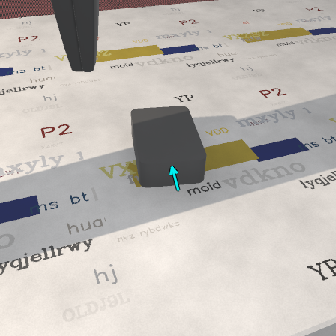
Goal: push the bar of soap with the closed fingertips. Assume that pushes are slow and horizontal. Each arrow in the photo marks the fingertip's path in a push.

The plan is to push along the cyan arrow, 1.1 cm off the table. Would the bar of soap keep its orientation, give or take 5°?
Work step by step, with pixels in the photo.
The push goes from [178, 189] to [172, 167].
In the photo, it goes mostly up.
The center of mass is at [165, 143].
The push's line passes through the center of mass.
Pushing up, through the center of mass, slides it with almost no turn.
Answer: Yes.
